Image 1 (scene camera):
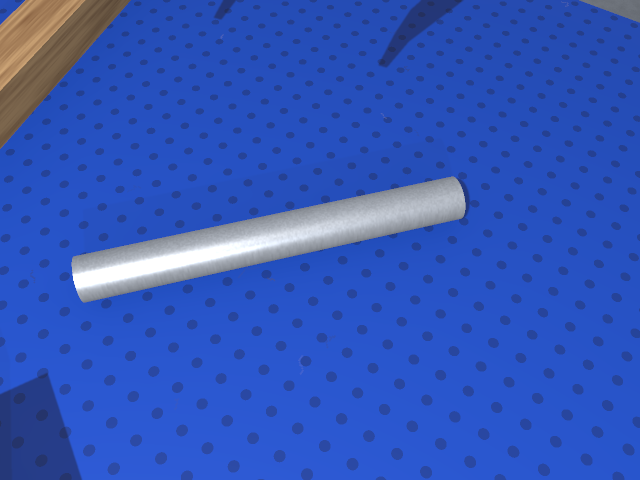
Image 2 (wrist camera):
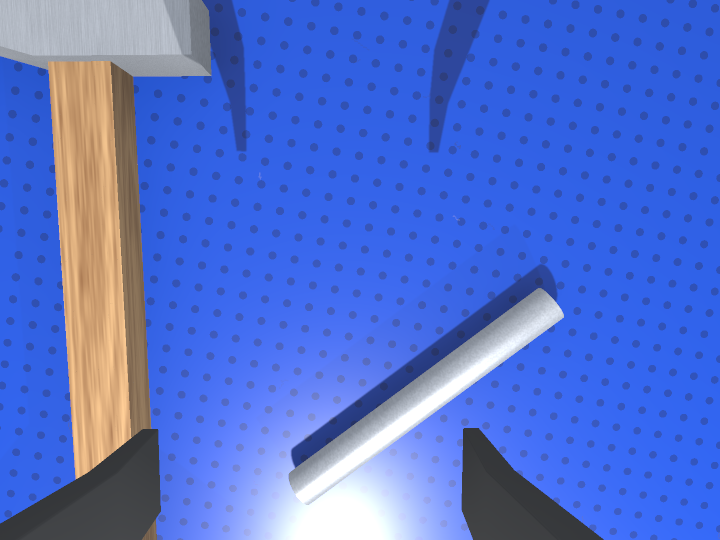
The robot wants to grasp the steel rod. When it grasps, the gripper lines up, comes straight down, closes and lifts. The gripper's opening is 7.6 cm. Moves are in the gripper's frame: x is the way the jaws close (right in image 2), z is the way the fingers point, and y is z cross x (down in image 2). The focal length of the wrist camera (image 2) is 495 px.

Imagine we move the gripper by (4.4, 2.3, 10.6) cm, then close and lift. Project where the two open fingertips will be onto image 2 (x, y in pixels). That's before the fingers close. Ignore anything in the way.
(343, 405) and (505, 405)

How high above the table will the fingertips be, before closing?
1.4 cm

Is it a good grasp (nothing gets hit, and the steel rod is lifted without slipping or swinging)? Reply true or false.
false
